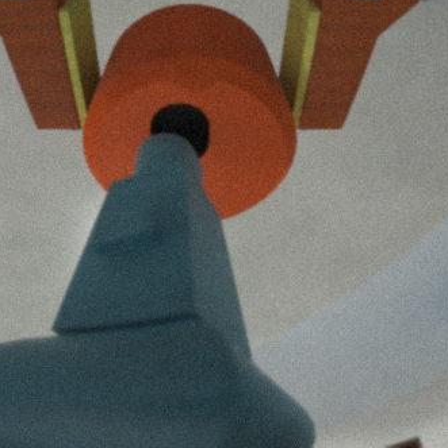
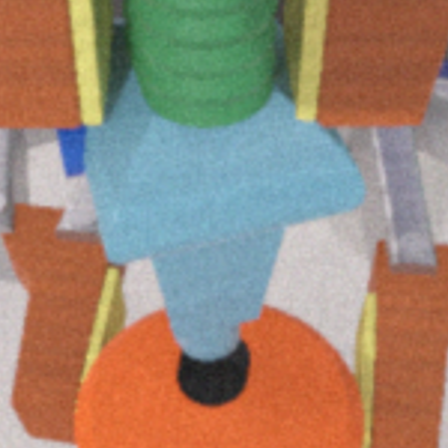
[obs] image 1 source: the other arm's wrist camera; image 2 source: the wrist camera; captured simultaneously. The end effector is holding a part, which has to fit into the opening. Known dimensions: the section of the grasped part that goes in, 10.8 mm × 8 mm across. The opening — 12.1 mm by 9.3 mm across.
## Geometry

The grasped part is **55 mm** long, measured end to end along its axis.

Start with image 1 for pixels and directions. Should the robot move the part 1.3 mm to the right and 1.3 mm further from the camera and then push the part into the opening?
No. Roll the part 24° clockwise, as seen from its tail end. Then make that move, and push it straight in.

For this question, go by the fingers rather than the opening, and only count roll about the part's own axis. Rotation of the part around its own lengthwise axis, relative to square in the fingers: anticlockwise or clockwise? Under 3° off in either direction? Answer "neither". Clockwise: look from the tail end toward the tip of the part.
Anticlockwise
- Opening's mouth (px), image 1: (180, 135)
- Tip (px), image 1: (170, 161)
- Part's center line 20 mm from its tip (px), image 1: (163, 287)
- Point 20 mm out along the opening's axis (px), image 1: (177, 237)
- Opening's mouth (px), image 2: (213, 366)
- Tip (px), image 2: (204, 324)
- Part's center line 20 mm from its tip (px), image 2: (201, 221)
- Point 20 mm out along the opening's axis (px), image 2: (211, 276)
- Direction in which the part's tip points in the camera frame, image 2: [0.00, 0.73, 0.68]
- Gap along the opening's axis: 7.7 mm
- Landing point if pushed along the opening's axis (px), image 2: (205, 356)
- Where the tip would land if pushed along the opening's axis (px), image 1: (172, 128)
